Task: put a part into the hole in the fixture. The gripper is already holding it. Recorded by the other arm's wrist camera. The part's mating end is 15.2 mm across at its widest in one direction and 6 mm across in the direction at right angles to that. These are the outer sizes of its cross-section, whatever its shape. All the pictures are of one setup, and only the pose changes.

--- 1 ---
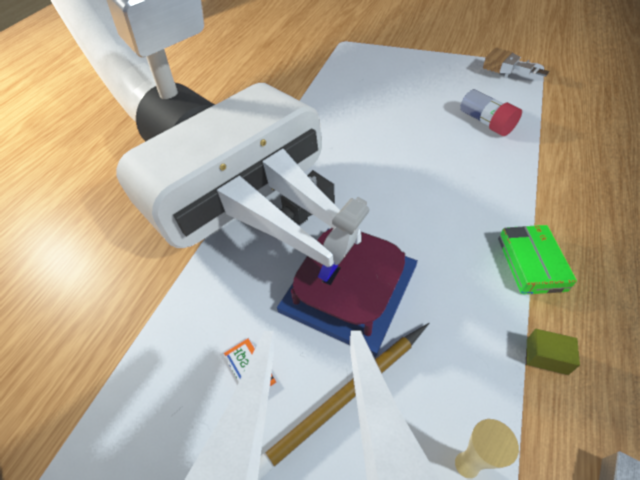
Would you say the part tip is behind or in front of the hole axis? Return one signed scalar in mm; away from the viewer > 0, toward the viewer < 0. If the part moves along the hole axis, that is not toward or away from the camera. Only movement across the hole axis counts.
-6.2

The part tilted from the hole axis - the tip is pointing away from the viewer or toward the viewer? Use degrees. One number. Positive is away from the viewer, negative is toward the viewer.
-4

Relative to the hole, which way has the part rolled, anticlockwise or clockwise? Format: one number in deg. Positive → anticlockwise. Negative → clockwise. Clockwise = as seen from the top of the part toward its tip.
-2

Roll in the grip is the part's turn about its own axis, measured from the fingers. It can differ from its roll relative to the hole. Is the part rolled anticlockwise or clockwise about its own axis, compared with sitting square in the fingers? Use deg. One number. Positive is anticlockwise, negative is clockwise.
17

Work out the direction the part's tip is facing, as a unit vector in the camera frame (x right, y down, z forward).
[-0.23, 0.67, 0.71]

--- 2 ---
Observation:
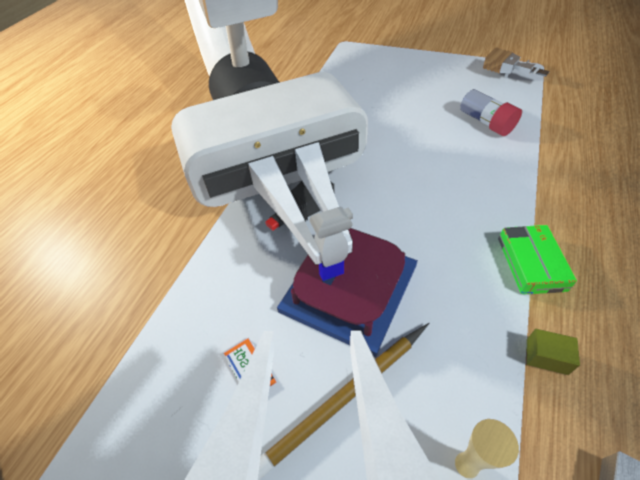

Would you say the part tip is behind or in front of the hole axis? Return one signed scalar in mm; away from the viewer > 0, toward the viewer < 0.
0.1

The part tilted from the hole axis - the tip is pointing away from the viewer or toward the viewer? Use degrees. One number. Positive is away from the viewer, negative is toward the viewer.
-2

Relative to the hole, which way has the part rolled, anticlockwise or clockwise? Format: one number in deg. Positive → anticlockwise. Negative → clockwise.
-40

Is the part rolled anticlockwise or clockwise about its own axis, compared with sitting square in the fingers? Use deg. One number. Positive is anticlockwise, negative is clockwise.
0

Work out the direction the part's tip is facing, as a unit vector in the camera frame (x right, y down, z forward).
[0.05, 0.65, 0.76]

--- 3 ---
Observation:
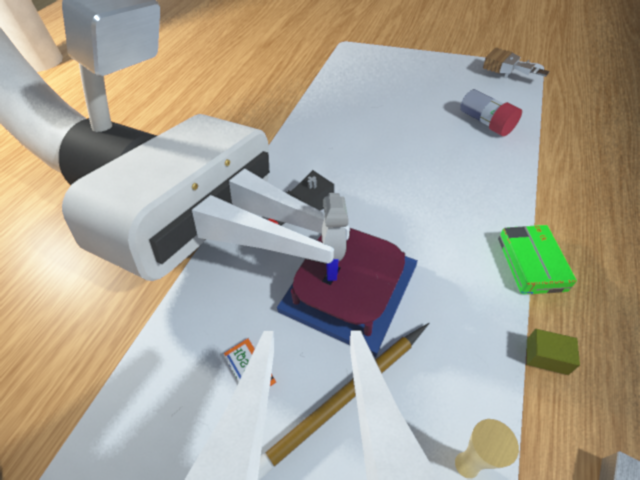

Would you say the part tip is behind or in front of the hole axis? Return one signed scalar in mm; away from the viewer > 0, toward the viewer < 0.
0.0

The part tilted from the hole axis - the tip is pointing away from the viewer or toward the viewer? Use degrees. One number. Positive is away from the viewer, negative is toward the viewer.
-10

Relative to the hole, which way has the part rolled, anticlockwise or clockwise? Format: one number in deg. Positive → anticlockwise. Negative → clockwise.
30

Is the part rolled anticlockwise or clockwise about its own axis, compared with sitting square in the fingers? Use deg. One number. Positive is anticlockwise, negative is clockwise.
30

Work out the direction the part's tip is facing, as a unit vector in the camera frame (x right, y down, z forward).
[-0.02, 0.75, 0.66]

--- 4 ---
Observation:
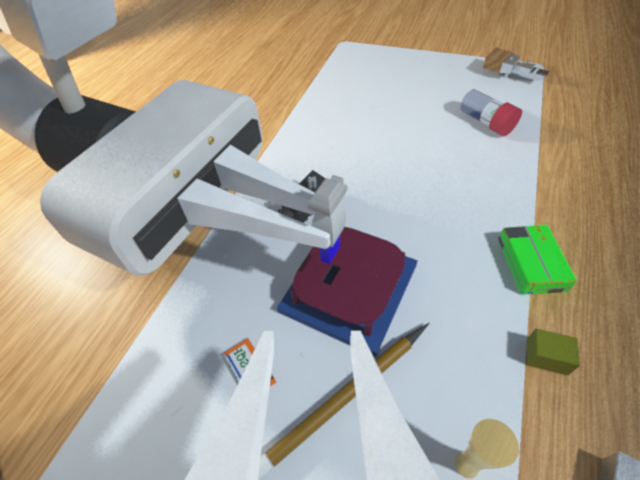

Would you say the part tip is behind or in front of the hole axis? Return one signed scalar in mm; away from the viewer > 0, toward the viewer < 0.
0.0

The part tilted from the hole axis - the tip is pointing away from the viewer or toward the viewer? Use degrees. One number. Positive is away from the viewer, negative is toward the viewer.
0

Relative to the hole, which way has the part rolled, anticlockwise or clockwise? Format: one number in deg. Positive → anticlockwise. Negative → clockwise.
0

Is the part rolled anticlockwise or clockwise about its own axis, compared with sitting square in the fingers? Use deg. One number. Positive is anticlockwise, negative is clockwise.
0

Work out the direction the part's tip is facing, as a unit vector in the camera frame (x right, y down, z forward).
[0.06, 0.63, 0.78]

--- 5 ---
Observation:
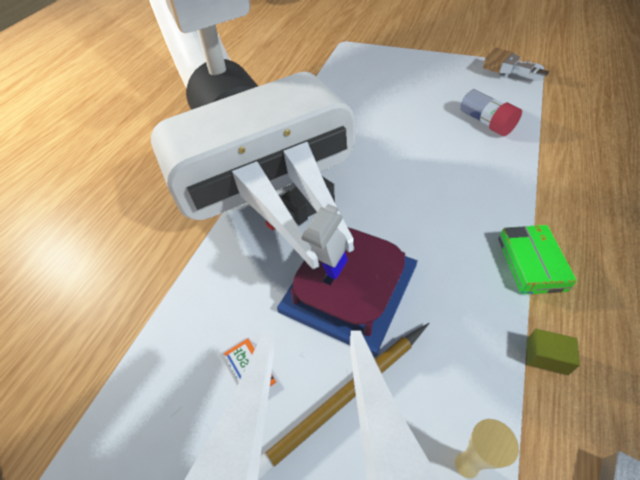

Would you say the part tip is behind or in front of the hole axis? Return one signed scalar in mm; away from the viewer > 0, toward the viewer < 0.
-3.7

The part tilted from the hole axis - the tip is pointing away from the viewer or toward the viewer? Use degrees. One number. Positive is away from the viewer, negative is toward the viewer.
9

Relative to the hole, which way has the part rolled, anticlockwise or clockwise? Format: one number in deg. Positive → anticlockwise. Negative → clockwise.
-5

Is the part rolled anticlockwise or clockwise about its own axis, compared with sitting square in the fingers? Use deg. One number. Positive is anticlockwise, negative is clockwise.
30

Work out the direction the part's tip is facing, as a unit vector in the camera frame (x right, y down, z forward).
[0.22, 0.49, 0.85]

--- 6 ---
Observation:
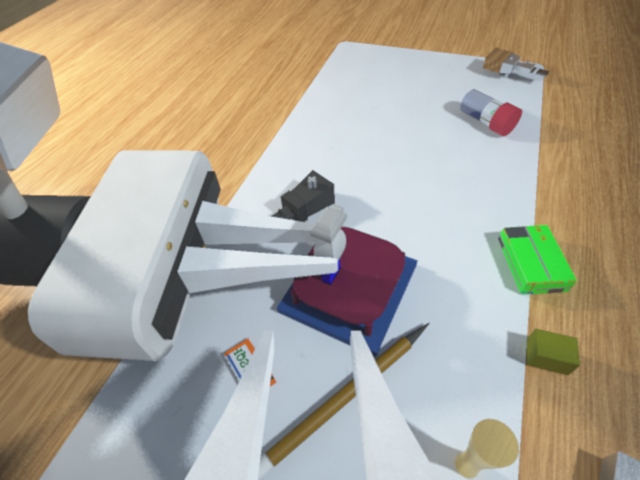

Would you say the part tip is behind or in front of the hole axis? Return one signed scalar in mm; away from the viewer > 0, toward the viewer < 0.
0.0

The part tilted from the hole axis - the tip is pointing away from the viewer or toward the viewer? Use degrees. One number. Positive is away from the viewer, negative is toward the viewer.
0

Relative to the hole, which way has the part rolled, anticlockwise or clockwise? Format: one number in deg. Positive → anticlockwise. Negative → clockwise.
0

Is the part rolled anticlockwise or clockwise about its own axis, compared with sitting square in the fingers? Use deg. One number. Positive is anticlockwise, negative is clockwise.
-23

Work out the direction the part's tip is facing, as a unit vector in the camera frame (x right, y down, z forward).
[0.06, 0.63, 0.78]
